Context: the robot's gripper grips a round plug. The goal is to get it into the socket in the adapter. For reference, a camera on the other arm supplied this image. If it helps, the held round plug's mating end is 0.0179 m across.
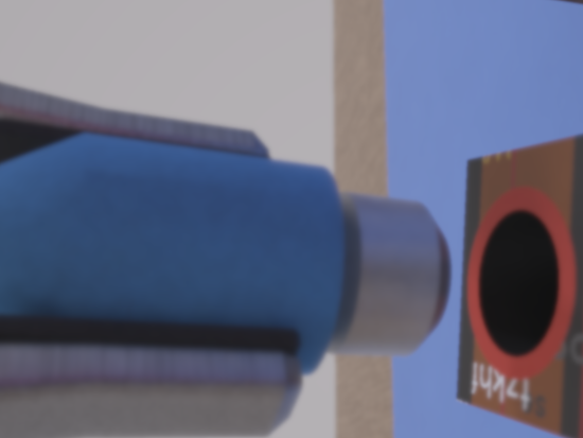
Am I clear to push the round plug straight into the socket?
Not yet. Swing the round plug's tail end 2.3° toward the bottom of the picture and 2.3° to the near side, pivoting on its tip. Then guide it straight in.
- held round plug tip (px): (427, 280)
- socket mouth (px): (515, 283)
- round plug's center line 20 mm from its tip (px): (255, 266)
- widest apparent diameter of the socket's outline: 148 px
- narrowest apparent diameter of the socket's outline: 81 px
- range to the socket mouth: 9.5 cm
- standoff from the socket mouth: 12 mm
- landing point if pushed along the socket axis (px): (515, 283)
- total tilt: 3.2°
